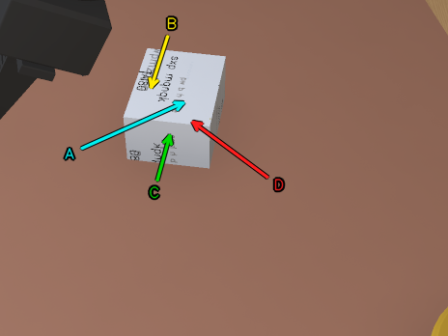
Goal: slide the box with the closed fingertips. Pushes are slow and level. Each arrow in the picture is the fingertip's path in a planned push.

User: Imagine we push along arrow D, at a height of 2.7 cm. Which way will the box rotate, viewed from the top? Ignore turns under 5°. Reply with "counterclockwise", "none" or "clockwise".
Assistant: clockwise
